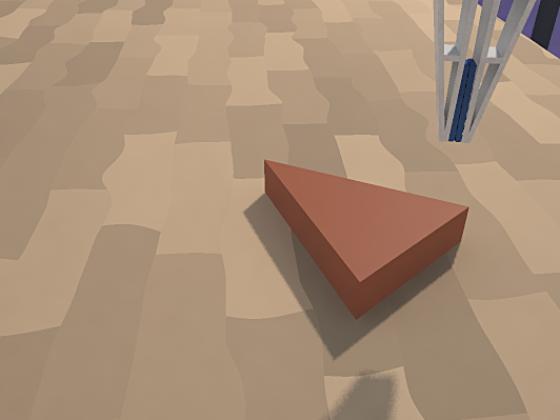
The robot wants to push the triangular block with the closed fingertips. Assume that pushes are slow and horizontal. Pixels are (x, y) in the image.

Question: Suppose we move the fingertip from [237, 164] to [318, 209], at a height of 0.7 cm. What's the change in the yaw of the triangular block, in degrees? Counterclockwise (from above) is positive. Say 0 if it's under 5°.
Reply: 0
